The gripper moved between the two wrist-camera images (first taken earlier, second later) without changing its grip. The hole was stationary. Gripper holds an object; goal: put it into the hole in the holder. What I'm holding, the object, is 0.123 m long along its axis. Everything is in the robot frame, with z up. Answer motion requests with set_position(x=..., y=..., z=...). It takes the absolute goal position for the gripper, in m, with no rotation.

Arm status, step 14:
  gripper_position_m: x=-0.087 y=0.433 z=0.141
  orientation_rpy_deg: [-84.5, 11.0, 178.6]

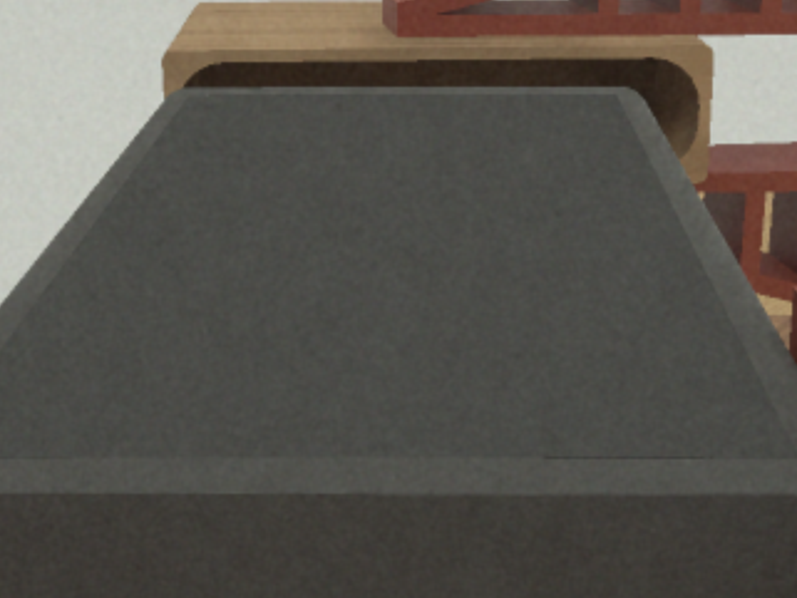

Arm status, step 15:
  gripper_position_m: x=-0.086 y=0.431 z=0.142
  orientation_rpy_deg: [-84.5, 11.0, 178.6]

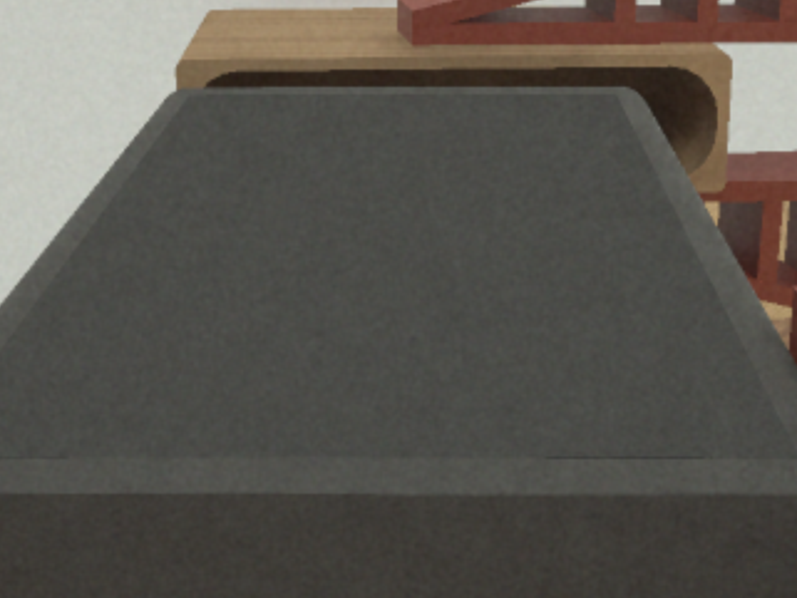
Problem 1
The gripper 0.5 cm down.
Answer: set_position(x=-0.086, y=0.431, z=0.137)
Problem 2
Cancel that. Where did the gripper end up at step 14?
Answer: x=-0.087 y=0.433 z=0.141
